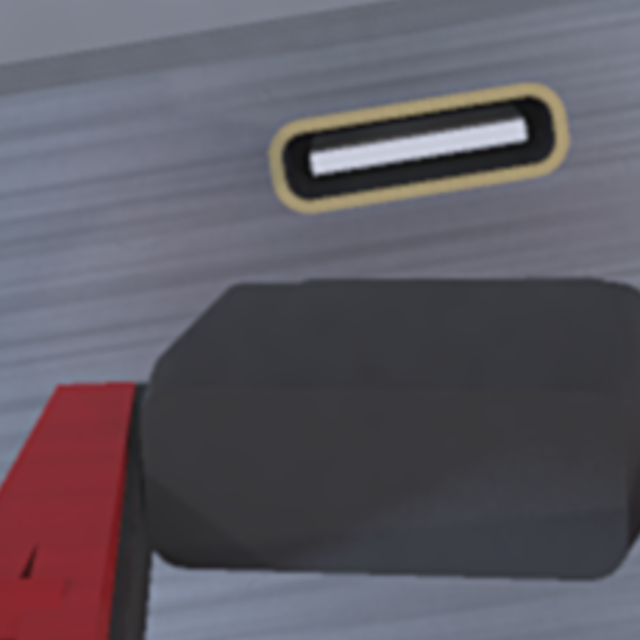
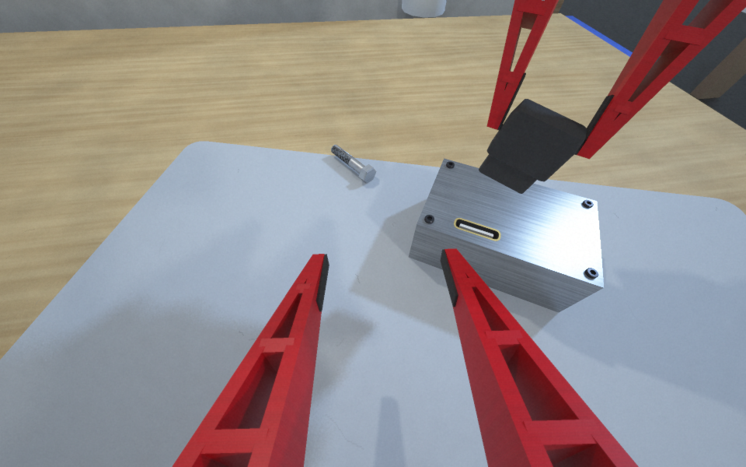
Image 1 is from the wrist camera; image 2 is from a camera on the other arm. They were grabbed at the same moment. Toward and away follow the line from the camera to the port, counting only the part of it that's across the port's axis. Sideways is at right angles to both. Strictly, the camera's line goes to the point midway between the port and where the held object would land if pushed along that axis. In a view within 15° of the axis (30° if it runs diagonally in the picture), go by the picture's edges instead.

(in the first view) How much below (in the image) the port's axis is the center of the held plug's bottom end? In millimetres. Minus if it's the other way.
6.7

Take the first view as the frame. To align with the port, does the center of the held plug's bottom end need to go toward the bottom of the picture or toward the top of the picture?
Up

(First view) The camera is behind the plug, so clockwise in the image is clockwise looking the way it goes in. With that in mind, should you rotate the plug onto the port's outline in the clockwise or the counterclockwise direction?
Rotate it in the counterclockwise direction.

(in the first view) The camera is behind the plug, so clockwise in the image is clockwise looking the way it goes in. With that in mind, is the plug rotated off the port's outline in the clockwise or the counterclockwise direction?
It's rotated off in the clockwise direction.

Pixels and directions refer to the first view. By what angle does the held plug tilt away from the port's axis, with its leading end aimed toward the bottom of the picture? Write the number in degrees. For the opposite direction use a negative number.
-1

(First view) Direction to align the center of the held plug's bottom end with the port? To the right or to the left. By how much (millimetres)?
Left, 1.4 mm

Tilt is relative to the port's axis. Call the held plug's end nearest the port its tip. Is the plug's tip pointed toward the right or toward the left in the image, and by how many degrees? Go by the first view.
Toward the right, 10°

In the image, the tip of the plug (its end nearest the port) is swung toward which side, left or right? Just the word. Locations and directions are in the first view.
right

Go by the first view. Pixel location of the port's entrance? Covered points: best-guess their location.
[418, 148]

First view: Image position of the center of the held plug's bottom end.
[453, 316]

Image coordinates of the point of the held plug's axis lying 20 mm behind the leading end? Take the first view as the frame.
[413, 406]

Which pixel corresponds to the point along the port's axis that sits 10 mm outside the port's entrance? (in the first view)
[423, 168]

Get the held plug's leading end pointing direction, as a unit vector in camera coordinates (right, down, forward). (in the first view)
[0.17, -0.22, 0.96]

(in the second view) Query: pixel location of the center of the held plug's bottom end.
[501, 179]

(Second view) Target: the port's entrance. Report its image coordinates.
[477, 229]

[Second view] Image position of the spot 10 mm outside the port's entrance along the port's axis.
[483, 217]

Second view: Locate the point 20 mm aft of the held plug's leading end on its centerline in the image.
[530, 146]

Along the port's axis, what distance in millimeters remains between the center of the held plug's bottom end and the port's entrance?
30.2 mm

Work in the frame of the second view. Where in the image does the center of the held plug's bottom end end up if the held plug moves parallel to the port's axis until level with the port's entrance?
[478, 219]

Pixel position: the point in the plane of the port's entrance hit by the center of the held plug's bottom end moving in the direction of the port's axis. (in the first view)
[434, 227]
